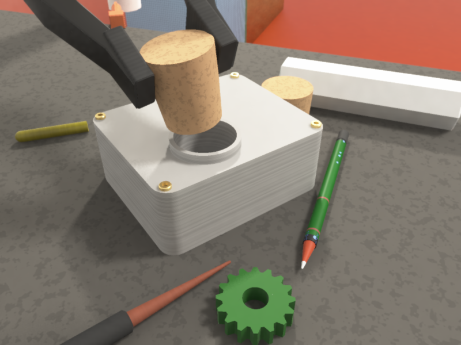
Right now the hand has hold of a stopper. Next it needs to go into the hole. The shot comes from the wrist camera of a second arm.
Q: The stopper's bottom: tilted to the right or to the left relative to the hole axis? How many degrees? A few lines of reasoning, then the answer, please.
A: Bottom at [193, 117]
30 mm back along its center line: [181, 64]
If it were straight, that would be at [190, 62]
The difference has a component of 9.1 px to the left
At about 2.14 px/mm, that's 9.1 / 2.14 = 4.3 mm
Its upper end leans asin(4.3 / 30) = 8° that way, so its bottom points to the right
=> 8 degrees right
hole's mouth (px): [205, 134]
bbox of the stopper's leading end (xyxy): [165, 101, 221, 134]
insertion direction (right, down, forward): [0.00, 0.80, 0.61]
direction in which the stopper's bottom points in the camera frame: [0.14, 0.74, 0.65]
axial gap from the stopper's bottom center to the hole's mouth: 10.4 mm
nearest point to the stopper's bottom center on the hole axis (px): [204, 117]
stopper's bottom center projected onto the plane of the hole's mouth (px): [194, 134]
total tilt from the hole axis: 9 degrees
